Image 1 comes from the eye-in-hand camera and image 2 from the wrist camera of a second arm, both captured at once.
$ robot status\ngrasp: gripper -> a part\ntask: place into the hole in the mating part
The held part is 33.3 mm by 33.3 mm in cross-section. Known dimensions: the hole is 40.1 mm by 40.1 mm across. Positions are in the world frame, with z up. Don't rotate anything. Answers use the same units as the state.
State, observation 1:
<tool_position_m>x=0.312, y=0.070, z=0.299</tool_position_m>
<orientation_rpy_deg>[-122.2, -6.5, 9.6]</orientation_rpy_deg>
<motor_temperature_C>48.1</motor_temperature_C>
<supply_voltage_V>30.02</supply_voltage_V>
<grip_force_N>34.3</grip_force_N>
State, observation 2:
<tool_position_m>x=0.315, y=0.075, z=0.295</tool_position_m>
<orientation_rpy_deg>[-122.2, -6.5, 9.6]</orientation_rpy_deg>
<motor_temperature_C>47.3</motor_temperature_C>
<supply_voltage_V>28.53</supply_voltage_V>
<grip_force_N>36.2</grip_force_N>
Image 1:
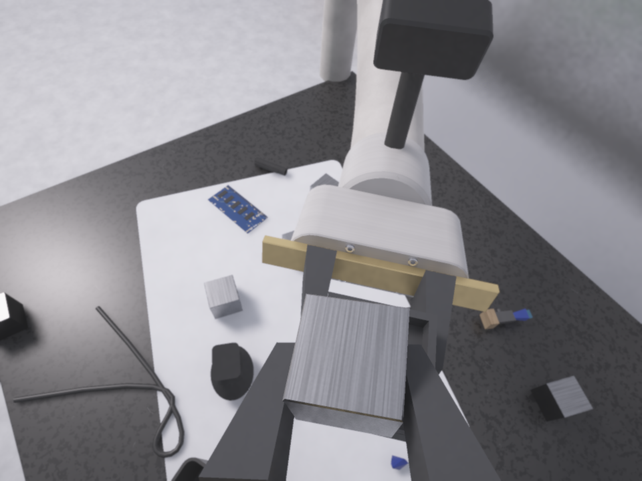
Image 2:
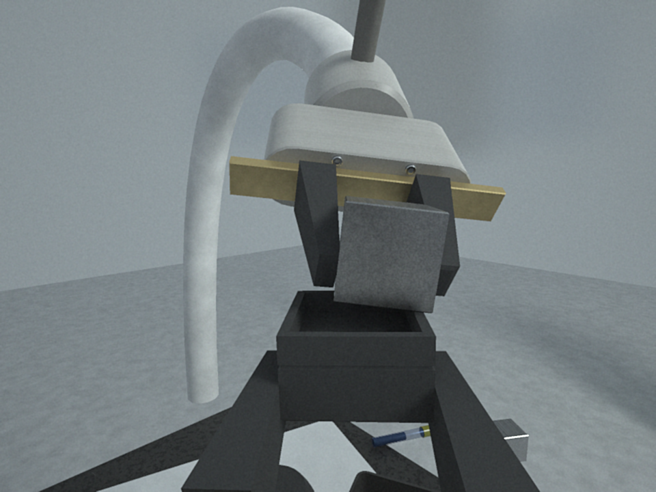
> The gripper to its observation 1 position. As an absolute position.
x=0.312, y=0.070, z=0.299
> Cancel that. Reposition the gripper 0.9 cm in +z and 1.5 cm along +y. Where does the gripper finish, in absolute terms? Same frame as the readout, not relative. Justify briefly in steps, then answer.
Now at x=0.315, y=0.075, z=0.295
Move by x=0.000, y=0.015, z=0.009
x: 0.315 + 0.000 = 0.315
y: 0.075 + 0.015 = 0.090
z: 0.295 + 0.009 = 0.304
Answer: x=0.315, y=0.090, z=0.304
